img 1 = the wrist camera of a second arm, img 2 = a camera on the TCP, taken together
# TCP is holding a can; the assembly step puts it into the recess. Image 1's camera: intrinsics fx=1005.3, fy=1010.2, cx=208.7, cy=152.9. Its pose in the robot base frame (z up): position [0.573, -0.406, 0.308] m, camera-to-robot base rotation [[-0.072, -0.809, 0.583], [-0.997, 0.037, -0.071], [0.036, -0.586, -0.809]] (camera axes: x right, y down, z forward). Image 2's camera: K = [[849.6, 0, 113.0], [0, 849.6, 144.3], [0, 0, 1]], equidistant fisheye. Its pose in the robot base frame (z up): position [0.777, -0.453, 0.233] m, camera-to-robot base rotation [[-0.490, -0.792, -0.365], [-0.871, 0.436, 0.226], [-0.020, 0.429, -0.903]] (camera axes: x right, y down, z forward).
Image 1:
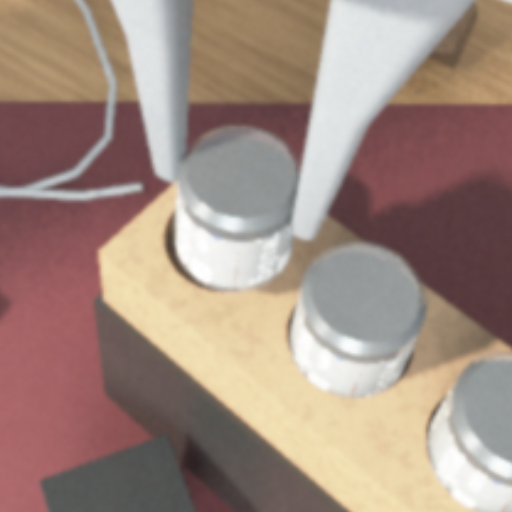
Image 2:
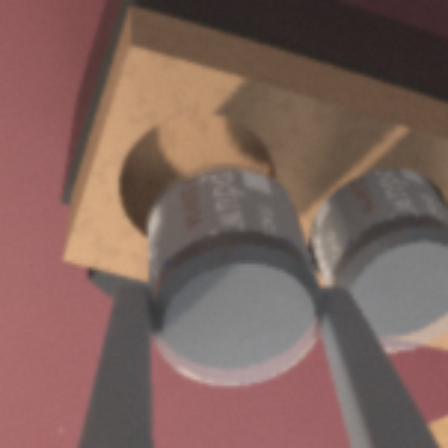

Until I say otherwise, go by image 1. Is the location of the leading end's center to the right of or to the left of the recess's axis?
Right
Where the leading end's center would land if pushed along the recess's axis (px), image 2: (218, 207)
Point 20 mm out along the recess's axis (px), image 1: (227, 194)
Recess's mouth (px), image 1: (223, 238)
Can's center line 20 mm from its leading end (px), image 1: (238, 200)
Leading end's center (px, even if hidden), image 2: (221, 224)
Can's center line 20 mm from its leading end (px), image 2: (232, 285)
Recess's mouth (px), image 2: (197, 186)
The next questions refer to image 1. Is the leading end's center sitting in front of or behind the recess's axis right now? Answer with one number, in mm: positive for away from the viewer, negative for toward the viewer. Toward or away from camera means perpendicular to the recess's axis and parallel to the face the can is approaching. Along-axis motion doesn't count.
-5.8
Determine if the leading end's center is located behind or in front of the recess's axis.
In front
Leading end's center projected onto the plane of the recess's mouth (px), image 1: (232, 259)
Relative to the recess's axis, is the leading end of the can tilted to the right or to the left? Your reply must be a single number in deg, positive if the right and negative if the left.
0
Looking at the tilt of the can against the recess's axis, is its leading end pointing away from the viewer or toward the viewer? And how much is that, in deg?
0 degrees
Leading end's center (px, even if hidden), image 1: (233, 245)
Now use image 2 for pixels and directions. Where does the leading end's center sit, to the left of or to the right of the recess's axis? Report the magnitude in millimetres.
3.4 mm right
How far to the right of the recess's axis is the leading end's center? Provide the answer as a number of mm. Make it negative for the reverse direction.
3.4
